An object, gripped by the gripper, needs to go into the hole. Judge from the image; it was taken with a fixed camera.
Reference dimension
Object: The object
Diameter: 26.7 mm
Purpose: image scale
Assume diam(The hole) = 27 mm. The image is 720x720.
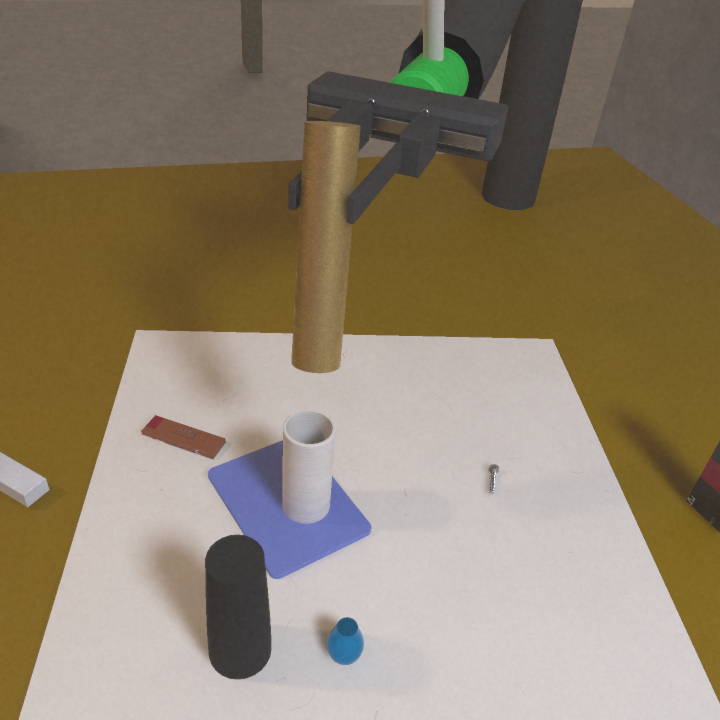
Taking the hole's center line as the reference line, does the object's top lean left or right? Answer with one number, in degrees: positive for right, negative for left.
1
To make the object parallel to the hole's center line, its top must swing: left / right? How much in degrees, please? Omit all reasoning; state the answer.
left, 1 deg
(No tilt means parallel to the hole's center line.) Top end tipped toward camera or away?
away
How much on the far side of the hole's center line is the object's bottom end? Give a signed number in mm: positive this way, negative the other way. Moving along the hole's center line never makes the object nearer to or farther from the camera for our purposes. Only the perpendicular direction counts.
4.5
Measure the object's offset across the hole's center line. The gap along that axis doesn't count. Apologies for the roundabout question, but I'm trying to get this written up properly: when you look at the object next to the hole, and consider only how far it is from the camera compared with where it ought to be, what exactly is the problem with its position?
It's too far from the camera
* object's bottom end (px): (315, 363)
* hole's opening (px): (309, 427)
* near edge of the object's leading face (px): (315, 373)
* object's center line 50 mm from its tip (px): (322, 274)
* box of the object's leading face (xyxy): [291, 354, 340, 373]
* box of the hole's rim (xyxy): [286, 411, 332, 443]
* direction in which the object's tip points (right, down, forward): [-0.08, 0.92, 0.39]
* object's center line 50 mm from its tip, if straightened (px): (319, 285)
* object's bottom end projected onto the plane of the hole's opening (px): (313, 422)
